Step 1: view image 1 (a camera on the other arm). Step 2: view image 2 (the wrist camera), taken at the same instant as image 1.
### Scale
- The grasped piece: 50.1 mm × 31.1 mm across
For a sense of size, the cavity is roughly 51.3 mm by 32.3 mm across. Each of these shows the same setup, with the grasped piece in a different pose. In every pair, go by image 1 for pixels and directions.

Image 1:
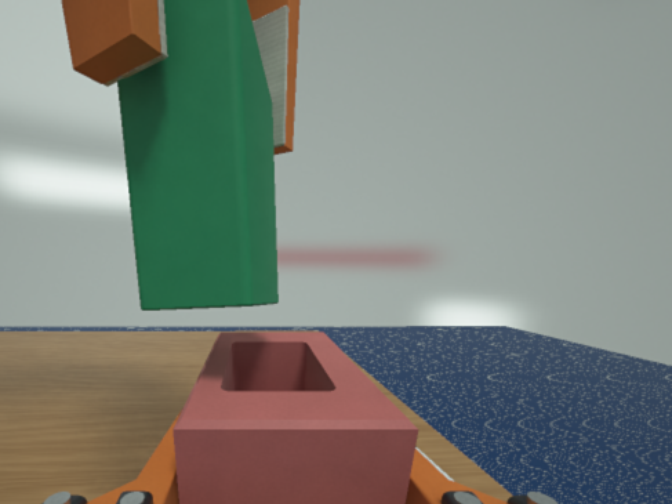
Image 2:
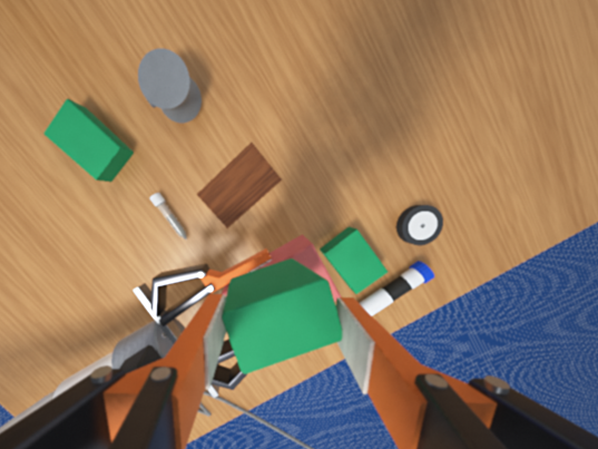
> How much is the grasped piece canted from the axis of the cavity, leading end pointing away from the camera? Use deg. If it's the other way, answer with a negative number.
-8
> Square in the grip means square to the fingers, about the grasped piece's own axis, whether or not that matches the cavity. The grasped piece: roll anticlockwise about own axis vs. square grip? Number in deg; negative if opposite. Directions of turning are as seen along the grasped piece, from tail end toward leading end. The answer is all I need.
19
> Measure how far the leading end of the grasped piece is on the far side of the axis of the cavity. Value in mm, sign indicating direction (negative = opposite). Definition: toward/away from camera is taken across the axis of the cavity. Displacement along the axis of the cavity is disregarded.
-0.1
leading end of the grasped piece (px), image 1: (223, 306)

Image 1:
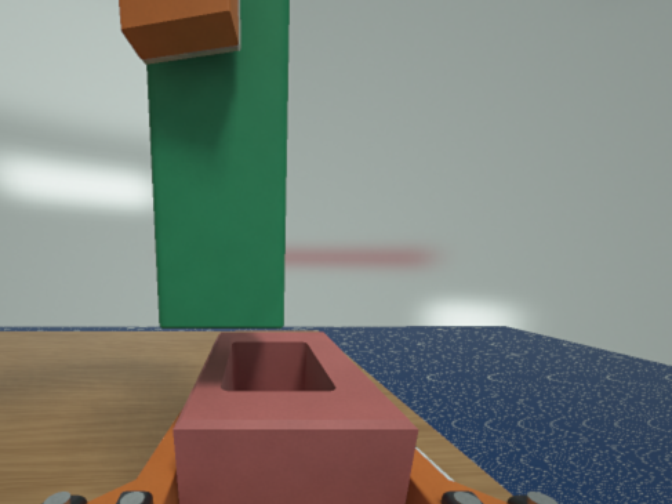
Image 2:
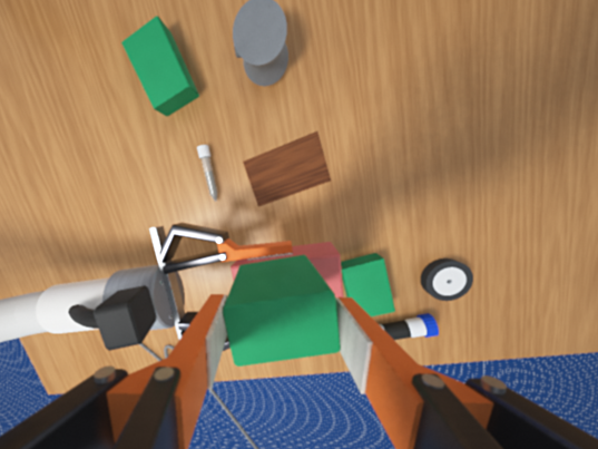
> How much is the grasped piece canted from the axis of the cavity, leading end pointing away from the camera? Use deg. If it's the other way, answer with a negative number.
-8
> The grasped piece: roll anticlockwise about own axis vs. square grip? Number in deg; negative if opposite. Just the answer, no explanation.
11
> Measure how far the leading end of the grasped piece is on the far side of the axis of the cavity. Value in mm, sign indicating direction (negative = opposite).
-4.1
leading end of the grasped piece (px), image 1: (228, 322)

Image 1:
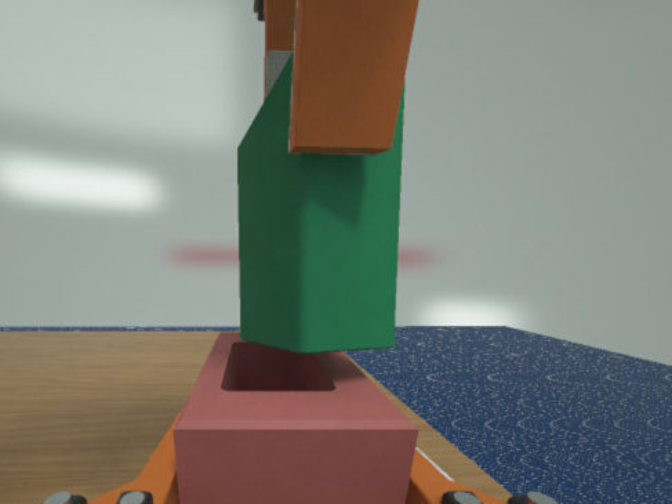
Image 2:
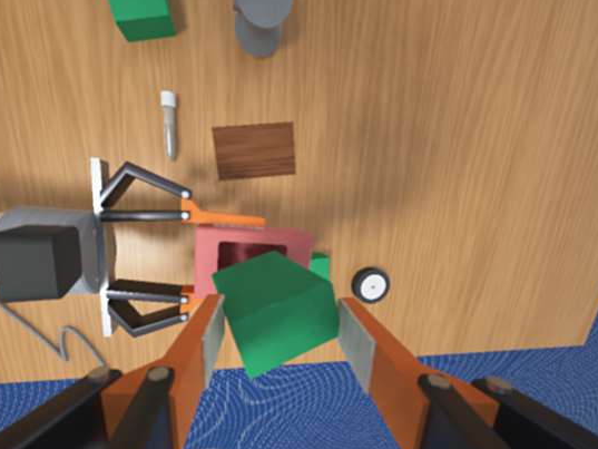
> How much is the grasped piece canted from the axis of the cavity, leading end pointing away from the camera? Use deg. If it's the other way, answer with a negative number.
-10
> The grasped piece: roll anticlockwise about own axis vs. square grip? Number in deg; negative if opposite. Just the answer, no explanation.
17
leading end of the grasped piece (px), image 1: (304, 343)
